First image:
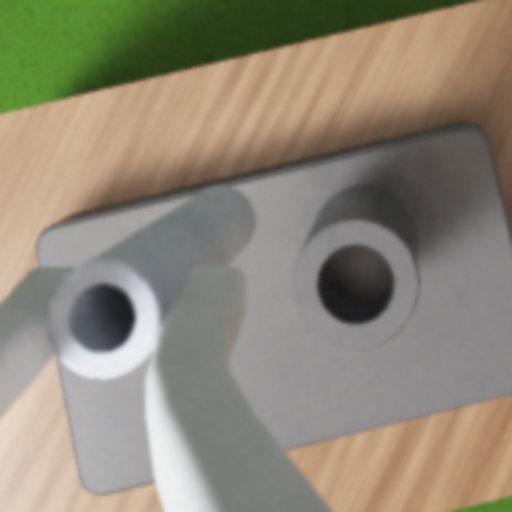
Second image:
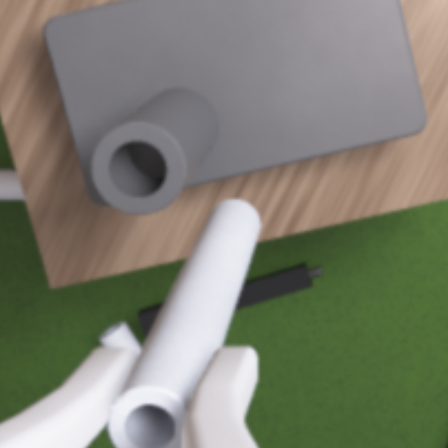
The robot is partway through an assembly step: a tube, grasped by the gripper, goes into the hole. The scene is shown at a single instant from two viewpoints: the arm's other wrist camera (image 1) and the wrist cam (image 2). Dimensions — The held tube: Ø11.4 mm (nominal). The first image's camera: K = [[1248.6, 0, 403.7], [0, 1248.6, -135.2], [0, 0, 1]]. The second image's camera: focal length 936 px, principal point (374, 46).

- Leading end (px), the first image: (220, 221)
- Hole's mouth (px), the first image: (355, 284)
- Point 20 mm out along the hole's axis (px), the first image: (350, 312)
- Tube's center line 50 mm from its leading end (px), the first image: (158, 273)
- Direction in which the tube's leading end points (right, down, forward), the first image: [0.01, 0.16, 0.99]
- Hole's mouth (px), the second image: (138, 169)
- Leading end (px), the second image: (233, 224)
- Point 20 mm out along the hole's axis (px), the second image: (112, 195)
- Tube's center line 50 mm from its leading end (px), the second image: (189, 331)
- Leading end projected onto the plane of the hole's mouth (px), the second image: (237, 217)
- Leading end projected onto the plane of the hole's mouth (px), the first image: (225, 216)

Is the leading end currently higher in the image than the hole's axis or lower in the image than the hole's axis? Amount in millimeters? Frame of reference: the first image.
Higher, 11 mm

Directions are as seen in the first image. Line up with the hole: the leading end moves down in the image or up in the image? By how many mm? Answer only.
Down, 11 mm

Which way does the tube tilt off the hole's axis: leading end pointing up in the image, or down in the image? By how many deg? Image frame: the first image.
Down, 2 deg

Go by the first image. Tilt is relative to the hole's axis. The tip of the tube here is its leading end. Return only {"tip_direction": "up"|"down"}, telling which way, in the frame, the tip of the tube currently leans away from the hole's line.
{"tip_direction": "down"}

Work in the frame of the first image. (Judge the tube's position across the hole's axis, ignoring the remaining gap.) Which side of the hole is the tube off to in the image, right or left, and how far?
Left, 22 mm

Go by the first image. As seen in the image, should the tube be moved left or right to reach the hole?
Right

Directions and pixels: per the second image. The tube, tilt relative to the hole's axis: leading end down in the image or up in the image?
Up

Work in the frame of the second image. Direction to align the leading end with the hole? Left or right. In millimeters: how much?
Left, 22 mm

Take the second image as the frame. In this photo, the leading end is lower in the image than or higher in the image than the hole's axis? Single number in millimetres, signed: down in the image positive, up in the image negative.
11

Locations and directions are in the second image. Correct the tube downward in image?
No
